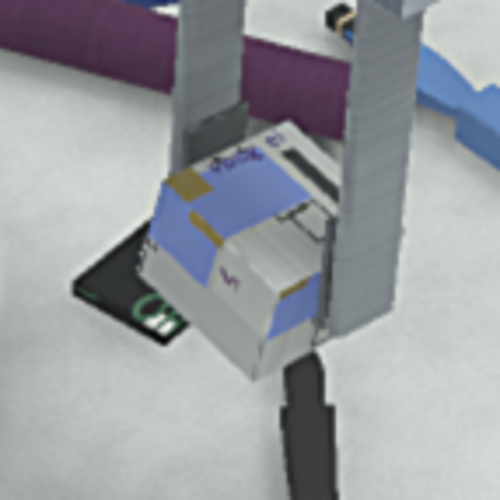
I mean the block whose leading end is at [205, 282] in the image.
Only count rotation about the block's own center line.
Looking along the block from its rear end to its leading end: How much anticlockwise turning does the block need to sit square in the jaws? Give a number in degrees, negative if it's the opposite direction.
-12
